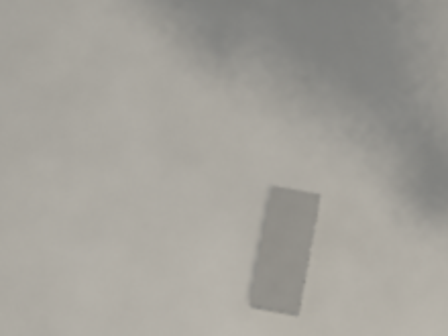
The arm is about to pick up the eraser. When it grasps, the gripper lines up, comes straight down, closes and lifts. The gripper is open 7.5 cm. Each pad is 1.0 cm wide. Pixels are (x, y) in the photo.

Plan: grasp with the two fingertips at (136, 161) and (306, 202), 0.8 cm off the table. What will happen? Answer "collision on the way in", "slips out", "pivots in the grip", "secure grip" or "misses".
collision on the way in
